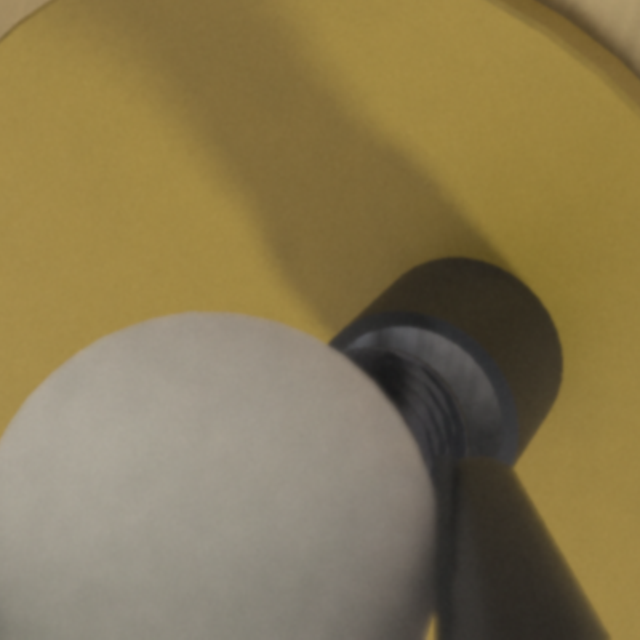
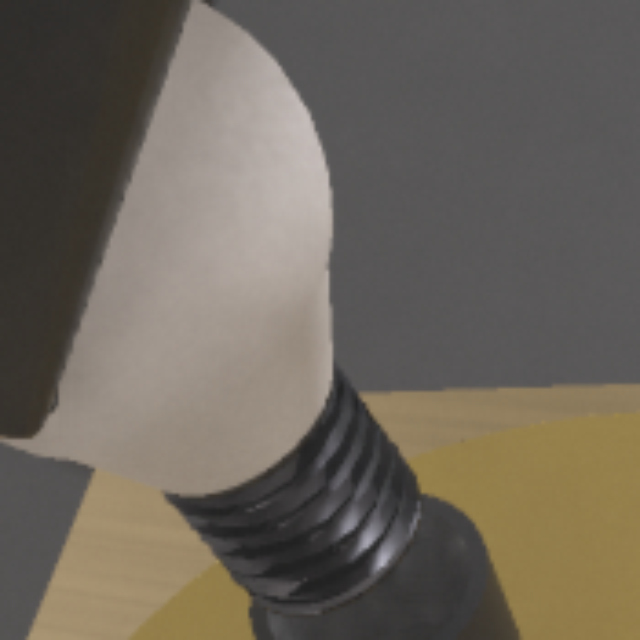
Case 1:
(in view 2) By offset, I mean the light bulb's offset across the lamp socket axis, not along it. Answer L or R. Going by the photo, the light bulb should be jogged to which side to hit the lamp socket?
R
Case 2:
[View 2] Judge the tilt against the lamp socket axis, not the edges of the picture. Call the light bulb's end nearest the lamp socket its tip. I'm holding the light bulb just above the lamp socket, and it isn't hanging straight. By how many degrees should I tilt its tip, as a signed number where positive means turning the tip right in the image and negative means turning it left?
-9°
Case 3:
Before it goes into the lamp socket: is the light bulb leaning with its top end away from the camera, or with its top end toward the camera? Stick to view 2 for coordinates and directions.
away
